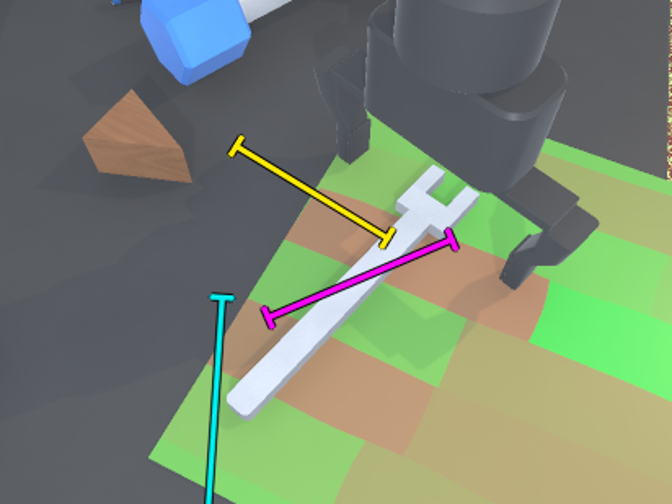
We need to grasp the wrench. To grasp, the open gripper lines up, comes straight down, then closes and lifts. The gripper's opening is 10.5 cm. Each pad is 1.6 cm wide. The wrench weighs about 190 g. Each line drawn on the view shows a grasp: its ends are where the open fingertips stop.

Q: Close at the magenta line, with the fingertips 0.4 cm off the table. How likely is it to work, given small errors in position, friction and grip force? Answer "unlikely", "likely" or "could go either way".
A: unlikely
